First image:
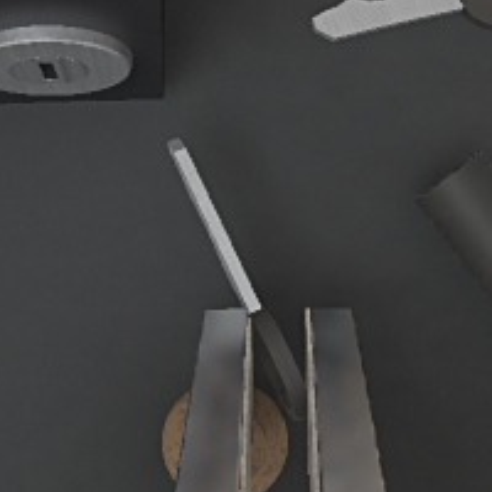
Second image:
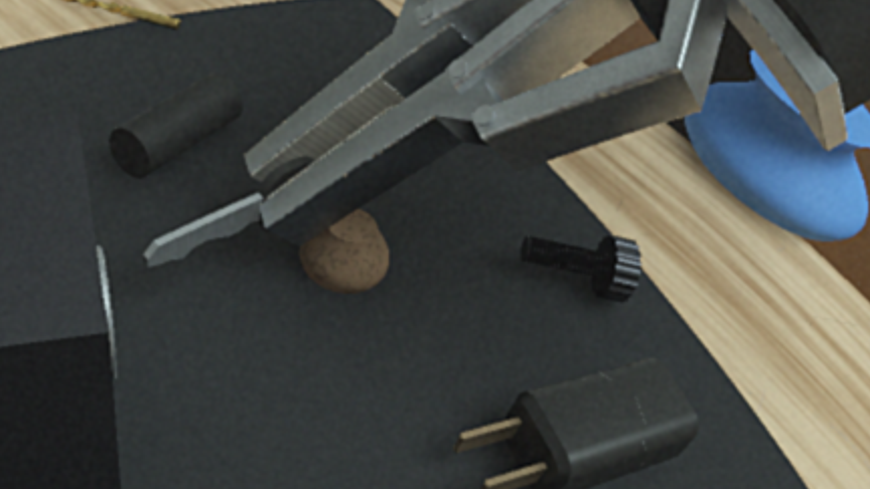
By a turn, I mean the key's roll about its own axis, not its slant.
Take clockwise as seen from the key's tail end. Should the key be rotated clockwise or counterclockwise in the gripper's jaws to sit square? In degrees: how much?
7 deg counterclockwise

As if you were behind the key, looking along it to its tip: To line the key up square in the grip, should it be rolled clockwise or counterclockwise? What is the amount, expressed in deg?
7 deg counterclockwise

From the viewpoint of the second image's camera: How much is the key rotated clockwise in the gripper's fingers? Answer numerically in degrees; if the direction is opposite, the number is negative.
-7

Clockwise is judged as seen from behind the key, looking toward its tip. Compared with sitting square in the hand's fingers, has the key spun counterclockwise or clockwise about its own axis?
Clockwise
